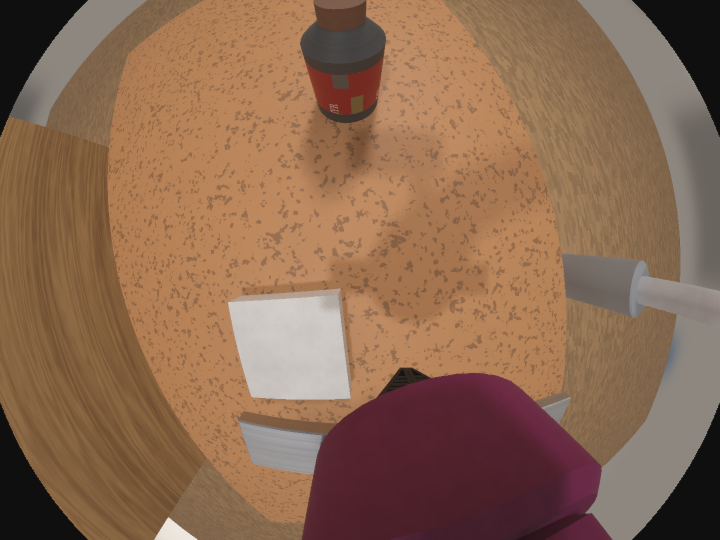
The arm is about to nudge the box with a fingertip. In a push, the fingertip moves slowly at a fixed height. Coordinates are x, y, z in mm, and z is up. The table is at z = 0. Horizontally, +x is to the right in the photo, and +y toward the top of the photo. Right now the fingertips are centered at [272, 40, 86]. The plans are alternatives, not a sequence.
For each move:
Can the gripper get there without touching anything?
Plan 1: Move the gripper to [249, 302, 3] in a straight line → No
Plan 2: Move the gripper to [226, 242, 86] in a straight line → No
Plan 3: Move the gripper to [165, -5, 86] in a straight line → Yes
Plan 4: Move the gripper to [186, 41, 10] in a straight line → No
